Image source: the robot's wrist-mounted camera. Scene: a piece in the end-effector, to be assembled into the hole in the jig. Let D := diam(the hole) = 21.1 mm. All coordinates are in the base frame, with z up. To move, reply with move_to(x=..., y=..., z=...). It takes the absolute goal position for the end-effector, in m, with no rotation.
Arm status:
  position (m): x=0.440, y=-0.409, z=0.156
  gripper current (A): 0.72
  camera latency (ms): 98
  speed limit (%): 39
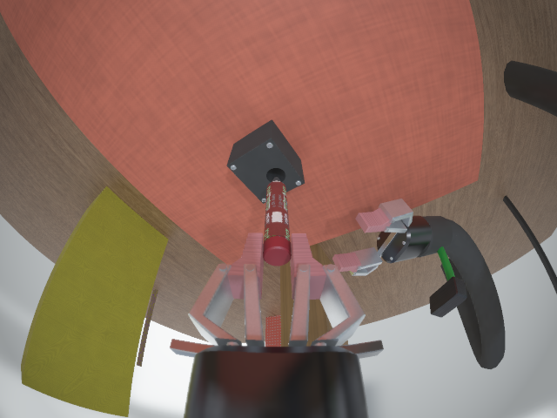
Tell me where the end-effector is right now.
x=0.440, y=-0.409, z=0.156
